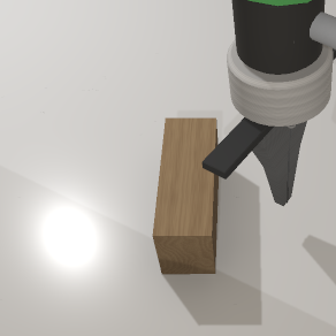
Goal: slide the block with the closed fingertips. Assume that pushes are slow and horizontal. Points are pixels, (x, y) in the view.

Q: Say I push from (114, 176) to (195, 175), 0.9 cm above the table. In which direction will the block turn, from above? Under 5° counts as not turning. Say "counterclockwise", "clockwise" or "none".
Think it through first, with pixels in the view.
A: In the view, it goes mostly right.
The center of mass is at (189, 194). Projected to the push's height, it's at (191, 206).
The push's line passes above the center of mass.
Pushing right, above the center of mass, turns it clockwise.
Answer: clockwise
